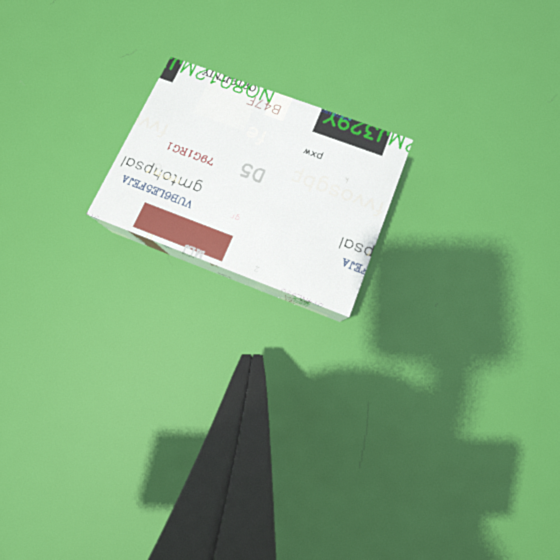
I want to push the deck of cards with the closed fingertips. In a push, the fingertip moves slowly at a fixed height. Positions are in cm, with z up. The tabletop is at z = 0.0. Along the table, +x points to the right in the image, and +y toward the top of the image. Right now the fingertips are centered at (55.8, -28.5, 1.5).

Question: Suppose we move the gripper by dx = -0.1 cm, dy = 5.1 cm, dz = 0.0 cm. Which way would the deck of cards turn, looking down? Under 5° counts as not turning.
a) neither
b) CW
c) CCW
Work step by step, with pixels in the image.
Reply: The push goes from (252, 367) to (250, 223).
In the image, it goes mostly up.
The center of mass is at (254, 188). Projected to the push's height, it's at (253, 182).
The push's line passes through the center of mass.
Pushing up, through the center of mass, slides it with almost no turn.
Answer: a

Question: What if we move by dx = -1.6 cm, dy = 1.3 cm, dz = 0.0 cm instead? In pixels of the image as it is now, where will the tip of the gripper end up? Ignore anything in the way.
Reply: (206, 327)
